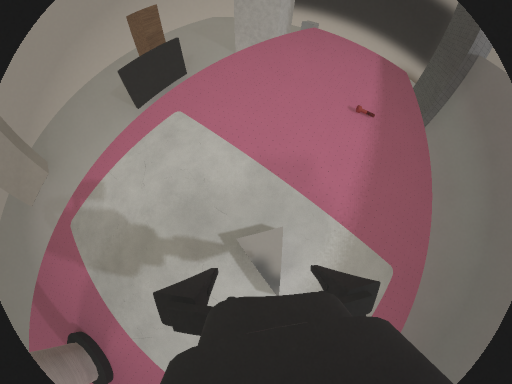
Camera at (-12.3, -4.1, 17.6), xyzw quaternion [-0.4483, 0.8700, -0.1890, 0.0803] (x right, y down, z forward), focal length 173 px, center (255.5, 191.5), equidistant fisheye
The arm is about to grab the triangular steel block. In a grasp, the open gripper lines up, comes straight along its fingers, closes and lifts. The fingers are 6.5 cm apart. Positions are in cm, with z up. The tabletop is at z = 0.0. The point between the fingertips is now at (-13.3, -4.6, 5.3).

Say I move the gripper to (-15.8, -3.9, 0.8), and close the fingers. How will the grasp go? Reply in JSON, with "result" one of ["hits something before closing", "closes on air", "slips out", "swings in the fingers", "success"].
{"result": "success"}
